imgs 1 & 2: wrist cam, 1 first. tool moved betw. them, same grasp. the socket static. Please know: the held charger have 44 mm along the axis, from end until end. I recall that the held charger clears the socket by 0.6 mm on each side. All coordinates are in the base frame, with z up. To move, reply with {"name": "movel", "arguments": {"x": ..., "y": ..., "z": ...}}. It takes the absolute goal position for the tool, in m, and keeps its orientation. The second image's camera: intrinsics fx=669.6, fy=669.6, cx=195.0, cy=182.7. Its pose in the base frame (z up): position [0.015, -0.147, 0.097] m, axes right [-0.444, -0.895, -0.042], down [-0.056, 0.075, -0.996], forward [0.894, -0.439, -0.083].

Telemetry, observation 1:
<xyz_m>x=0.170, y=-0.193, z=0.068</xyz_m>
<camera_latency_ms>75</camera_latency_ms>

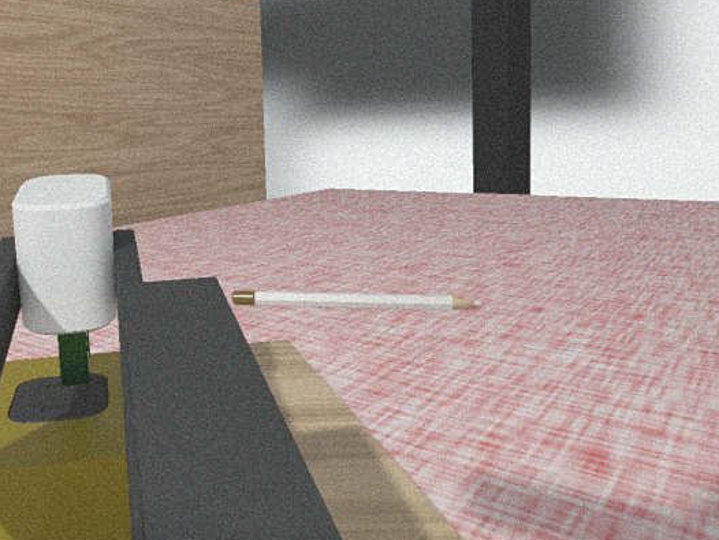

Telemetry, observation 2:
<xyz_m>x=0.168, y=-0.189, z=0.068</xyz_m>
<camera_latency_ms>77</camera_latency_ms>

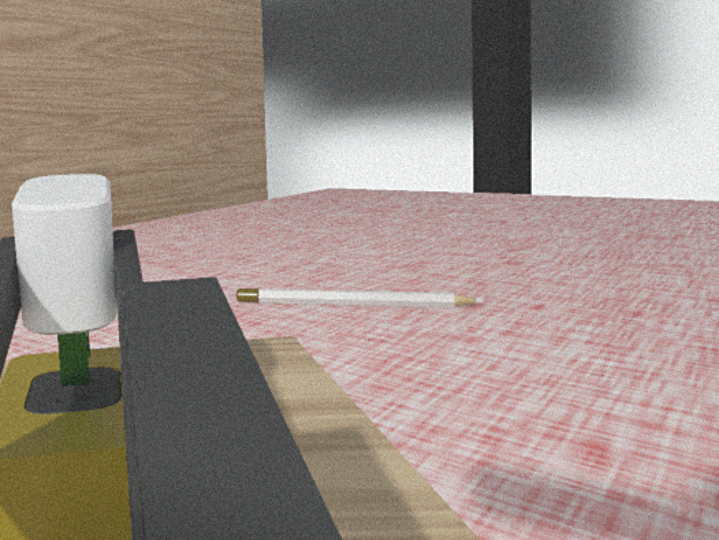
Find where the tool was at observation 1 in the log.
x=0.170, y=-0.193, z=0.068
